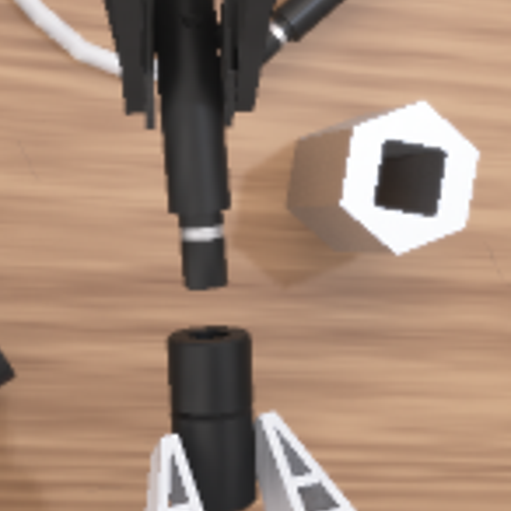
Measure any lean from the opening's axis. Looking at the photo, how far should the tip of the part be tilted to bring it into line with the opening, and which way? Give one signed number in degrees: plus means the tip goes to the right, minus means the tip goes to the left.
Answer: -2.1°
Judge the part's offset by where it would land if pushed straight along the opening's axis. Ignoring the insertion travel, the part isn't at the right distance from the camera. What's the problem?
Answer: It's too close to the camera.
